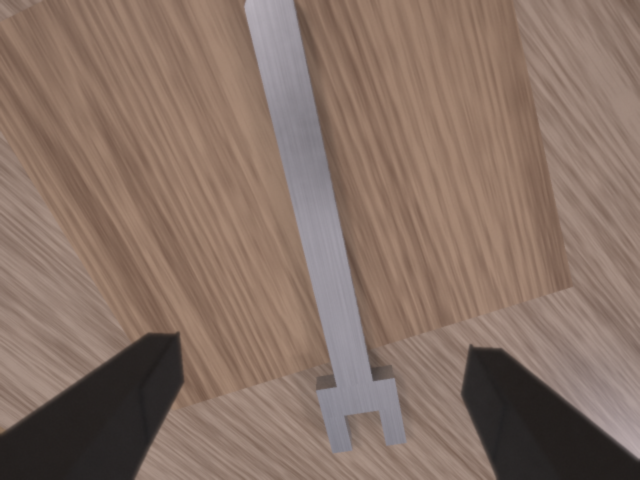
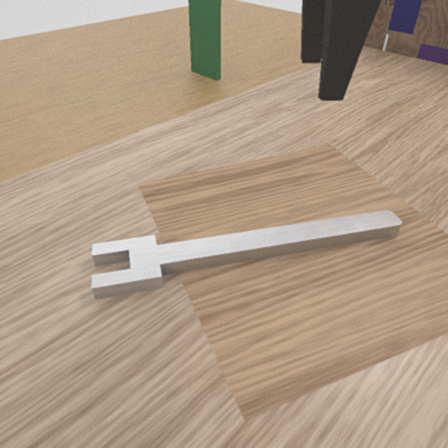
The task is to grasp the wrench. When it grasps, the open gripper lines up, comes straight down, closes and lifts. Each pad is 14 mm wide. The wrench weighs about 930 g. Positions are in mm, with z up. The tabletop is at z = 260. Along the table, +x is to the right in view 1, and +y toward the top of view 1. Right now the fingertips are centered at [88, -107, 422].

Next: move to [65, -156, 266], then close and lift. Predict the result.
A finger hits the wrench on the way in.
